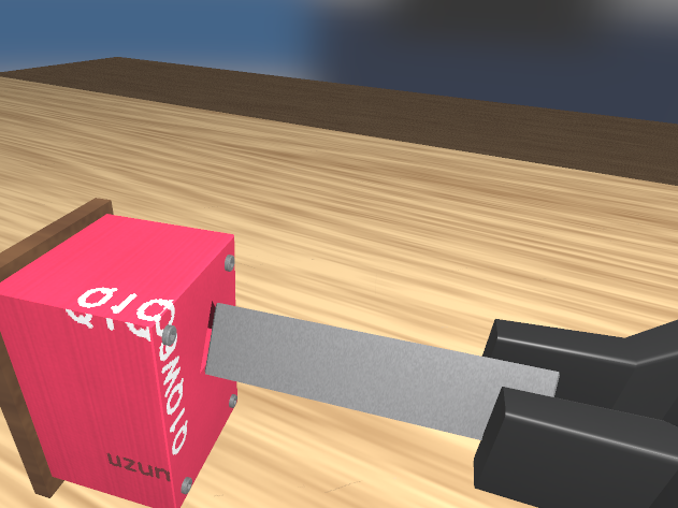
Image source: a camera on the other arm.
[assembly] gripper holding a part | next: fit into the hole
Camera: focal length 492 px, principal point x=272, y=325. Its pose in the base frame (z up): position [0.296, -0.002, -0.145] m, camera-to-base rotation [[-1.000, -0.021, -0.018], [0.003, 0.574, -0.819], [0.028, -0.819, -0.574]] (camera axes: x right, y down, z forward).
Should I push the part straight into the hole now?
Yes. It's lined up and straight, so guide it straight in.

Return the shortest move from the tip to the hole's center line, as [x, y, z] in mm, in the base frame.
[0.0, 0.0, 0.1]

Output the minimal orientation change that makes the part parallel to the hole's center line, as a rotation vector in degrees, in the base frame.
[0, 0, 0]
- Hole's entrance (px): x=213, y=335
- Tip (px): x=217, y=336
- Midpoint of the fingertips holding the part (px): x=485, y=398
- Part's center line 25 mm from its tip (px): x=311, y=357
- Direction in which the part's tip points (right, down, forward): [-0.95, -0.20, 0.23]
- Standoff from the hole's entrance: 0.9 mm
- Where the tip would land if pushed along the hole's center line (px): x=213, y=335
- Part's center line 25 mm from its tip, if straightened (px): x=311, y=356
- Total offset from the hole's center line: 0.1 mm
